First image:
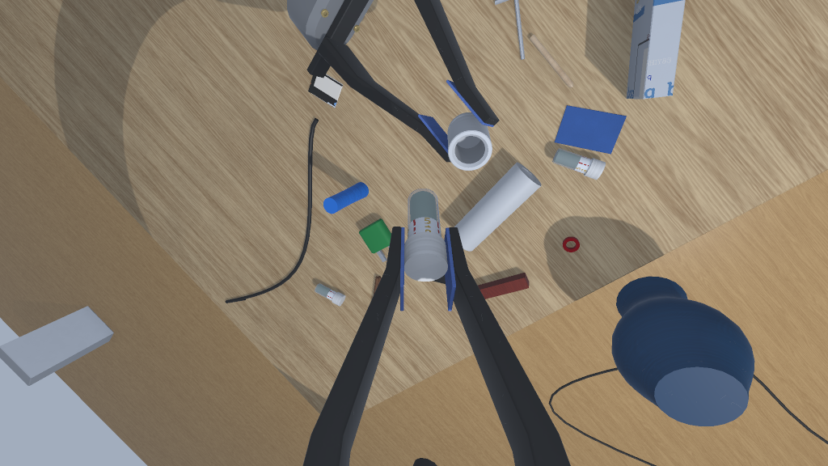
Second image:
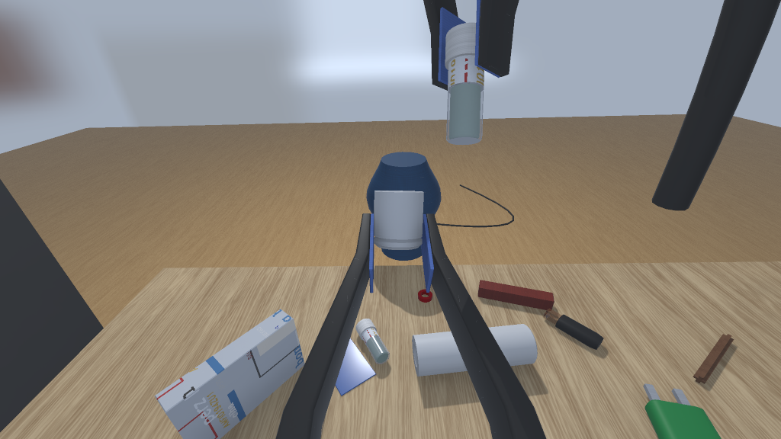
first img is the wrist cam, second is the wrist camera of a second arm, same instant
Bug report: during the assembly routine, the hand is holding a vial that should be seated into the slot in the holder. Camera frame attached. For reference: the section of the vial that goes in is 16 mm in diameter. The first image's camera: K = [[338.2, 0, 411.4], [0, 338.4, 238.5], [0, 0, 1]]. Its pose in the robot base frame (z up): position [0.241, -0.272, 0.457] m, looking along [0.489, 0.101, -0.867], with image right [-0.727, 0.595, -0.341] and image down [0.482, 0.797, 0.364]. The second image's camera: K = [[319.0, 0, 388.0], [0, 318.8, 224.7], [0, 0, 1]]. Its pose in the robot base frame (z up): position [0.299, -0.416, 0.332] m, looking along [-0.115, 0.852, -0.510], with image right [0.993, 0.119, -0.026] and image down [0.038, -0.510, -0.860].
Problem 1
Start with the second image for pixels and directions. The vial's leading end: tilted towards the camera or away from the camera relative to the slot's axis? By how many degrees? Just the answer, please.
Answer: towards, 6°

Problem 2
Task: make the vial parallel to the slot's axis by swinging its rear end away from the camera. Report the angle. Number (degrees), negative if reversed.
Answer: -6

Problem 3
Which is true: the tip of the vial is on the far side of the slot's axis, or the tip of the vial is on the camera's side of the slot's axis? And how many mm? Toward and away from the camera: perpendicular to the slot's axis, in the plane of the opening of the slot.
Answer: camera's side, 4.3 mm

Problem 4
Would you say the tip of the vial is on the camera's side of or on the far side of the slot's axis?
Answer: camera's side

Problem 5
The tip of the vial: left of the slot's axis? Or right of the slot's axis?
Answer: right

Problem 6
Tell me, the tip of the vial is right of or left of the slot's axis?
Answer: right
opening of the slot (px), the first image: [470, 151]
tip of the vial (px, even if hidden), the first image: [422, 199]
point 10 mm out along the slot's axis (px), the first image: [471, 160]
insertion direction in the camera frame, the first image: [0.07, -0.65, 0.75]
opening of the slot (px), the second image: [399, 191]
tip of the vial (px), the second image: [463, 141]
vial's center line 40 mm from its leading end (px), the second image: [466, 53]
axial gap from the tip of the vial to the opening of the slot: 23.4 mm
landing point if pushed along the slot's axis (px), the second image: [461, 192]
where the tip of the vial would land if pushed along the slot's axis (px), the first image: [424, 176]

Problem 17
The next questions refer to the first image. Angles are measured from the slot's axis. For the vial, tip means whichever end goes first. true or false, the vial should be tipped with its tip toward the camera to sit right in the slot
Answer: false

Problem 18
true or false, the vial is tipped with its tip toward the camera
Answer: true

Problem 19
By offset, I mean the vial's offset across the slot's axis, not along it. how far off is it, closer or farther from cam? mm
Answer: farther, 14.9 mm

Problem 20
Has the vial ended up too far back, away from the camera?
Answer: Yes
